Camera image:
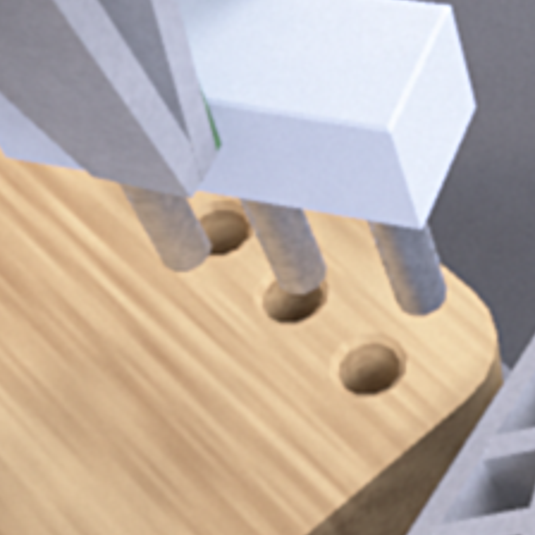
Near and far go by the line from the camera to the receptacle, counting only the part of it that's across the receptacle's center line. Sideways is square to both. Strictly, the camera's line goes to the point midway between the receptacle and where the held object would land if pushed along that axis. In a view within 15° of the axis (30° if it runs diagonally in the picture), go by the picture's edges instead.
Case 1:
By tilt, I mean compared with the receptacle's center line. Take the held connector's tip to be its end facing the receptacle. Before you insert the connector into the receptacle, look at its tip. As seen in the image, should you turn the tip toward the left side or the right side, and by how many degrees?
The left side, 3 degrees
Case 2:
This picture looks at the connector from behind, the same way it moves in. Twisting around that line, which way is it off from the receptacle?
Counterclockwise.
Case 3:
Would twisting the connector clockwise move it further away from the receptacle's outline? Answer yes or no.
No
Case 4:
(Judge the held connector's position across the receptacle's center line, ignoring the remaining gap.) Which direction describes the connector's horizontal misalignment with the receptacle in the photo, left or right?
Right
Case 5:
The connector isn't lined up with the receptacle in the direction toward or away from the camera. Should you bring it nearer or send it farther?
Farther
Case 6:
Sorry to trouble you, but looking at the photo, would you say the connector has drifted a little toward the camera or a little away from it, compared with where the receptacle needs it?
toward
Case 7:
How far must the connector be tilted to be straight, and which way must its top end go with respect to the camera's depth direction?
2 degrees, top end toward the camera
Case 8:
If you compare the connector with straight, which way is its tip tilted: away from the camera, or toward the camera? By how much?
Toward the camera, 2 degrees
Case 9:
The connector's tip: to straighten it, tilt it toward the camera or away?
Away, by 2°.
